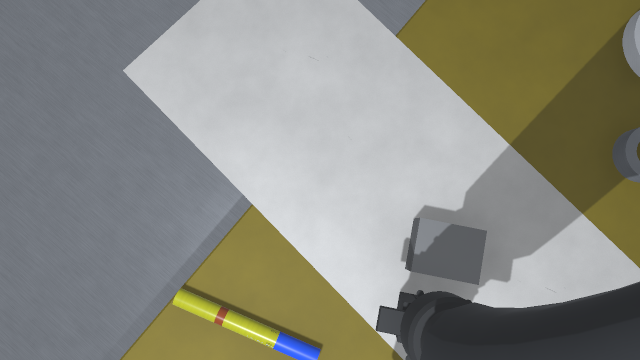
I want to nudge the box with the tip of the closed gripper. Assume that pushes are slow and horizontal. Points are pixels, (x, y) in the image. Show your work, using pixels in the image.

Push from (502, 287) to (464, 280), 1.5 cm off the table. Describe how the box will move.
Center of mass: (444, 250)
Looking along the push, its line passes 2.3 cm left of the center of mass.
Pushing on the left turns it clockwise.
Answer: It slides, and turns clockwise by about 15° (seen from above).
